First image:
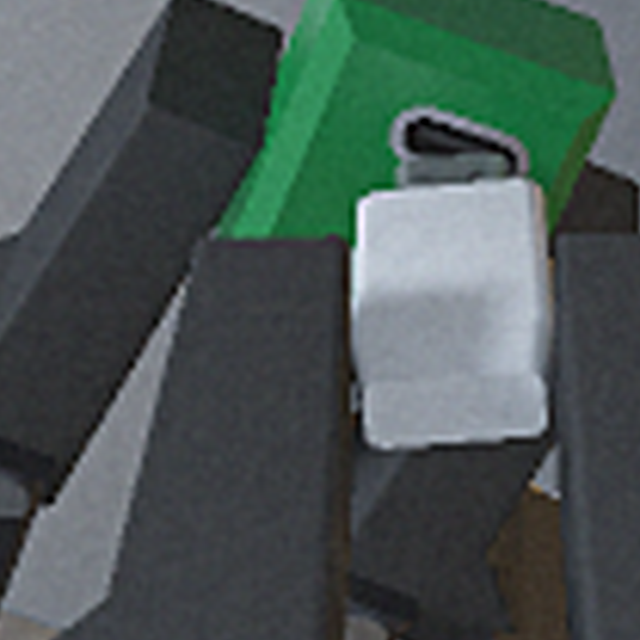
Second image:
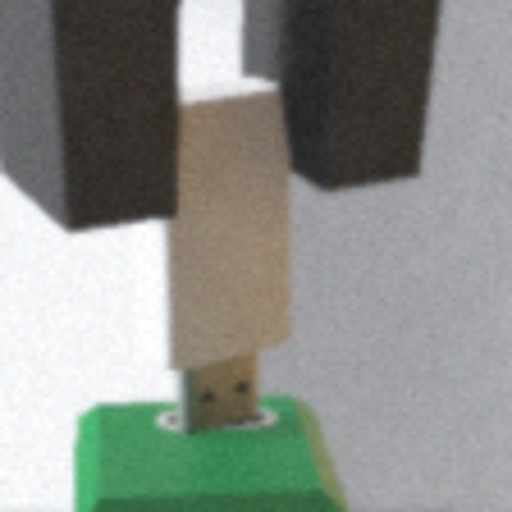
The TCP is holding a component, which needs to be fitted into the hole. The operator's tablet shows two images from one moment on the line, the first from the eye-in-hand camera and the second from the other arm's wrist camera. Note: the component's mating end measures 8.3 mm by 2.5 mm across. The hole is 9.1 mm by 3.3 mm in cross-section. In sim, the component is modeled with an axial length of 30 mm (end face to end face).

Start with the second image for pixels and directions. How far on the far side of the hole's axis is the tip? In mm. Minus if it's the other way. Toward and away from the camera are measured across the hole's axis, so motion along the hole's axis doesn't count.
-2
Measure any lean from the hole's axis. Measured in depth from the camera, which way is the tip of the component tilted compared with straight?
Away from the camera
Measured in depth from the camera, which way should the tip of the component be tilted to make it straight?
Toward the camera
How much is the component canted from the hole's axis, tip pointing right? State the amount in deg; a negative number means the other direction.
0
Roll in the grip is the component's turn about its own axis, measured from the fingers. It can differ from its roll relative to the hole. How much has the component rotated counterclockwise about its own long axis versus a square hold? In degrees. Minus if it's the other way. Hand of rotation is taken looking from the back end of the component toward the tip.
+5
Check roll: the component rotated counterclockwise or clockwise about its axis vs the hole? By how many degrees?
counterclockwise, 28°
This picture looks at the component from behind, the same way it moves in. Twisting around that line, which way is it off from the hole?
Counterclockwise.
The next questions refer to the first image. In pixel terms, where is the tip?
x=451, y=168
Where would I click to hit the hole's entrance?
x=459, y=149
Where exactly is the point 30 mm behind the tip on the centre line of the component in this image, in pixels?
x=454, y=408
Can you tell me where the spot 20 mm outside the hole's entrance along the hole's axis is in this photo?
x=471, y=285
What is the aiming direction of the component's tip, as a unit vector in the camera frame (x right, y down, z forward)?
[0.01, -0.37, 0.93]
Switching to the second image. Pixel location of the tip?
x=217, y=421
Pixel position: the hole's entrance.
x=216, y=419
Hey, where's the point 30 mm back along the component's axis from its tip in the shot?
x=211, y=92
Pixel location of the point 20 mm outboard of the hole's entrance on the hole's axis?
x=214, y=202
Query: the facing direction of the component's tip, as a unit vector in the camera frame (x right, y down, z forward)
[0.02, 0.95, 0.30]
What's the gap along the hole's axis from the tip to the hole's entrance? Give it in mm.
0 mm
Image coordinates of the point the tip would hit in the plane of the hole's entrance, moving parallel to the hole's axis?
x=217, y=425
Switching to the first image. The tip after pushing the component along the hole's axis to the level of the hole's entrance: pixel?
x=451, y=166
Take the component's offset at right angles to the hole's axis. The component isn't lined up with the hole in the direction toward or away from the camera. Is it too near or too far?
Too far
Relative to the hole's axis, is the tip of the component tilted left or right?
right
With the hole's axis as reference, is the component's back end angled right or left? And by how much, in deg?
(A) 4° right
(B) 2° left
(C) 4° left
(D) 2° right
B
